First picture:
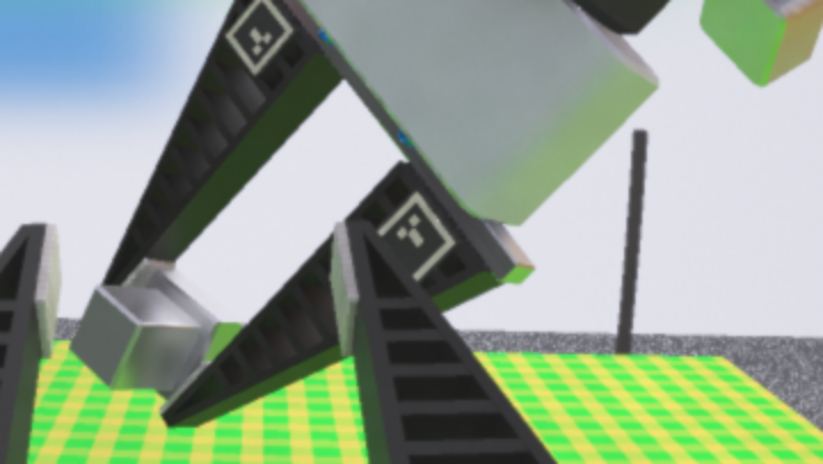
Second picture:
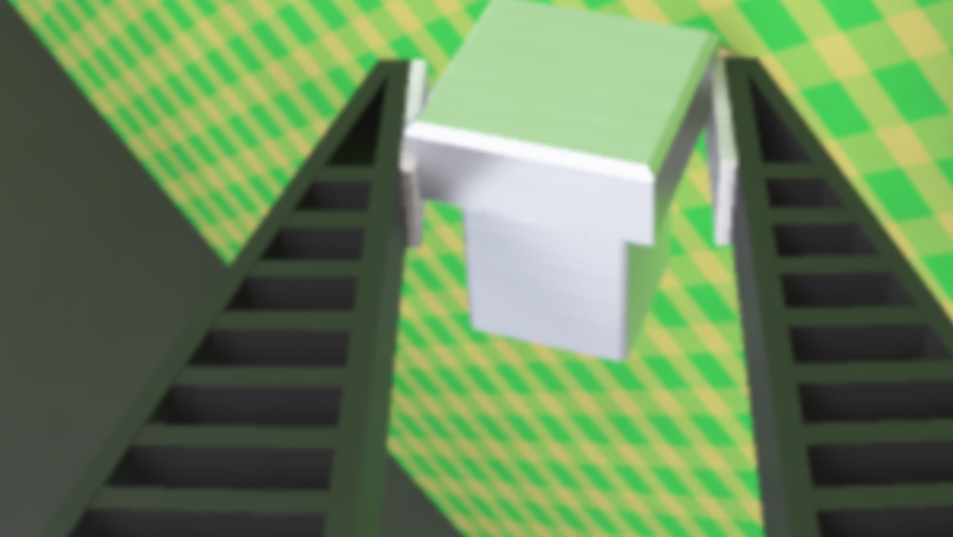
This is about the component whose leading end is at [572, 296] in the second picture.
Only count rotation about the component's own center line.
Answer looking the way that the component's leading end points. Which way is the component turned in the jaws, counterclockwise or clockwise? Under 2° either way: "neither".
clockwise
